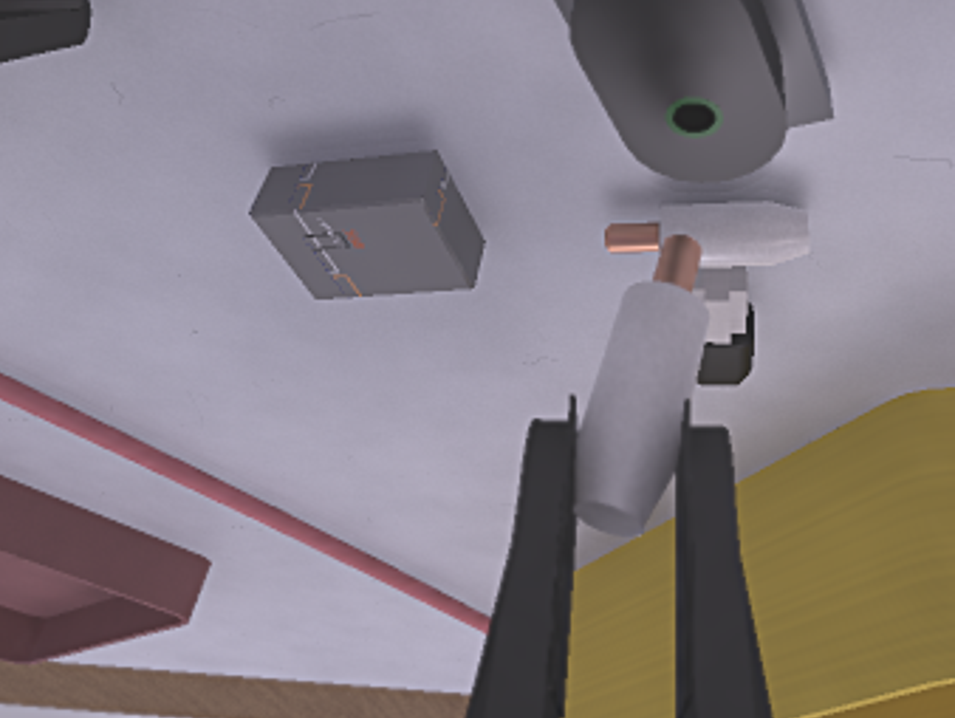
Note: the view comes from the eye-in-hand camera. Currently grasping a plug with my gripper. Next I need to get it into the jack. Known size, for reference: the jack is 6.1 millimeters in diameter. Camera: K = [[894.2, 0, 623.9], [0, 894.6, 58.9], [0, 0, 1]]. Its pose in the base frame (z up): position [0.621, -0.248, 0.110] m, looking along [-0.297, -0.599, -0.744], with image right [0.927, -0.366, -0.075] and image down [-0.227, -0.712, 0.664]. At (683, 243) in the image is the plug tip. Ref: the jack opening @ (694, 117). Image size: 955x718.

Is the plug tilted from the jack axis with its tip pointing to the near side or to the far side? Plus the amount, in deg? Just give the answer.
1° to the far side

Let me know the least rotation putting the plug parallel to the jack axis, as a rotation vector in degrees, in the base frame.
[5, 10, 0]

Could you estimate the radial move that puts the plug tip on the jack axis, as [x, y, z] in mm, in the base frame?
[4.7, 10.1, 0.0]

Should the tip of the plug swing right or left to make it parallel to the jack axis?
left

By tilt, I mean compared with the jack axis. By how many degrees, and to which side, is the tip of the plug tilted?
11° to the right

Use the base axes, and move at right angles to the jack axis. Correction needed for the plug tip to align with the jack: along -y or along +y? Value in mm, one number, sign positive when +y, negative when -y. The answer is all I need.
+10.1

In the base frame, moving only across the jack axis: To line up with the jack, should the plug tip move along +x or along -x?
+x

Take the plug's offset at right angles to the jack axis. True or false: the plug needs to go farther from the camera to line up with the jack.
False

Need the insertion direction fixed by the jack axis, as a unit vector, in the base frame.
[0.00, 0.00, -1.00]
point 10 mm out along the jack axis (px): (692, 171)
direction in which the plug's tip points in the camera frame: [0.26, -0.63, 0.73]
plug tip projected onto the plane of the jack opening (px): (686, 170)
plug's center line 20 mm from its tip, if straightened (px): (679, 377)
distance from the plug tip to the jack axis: 11.2 mm
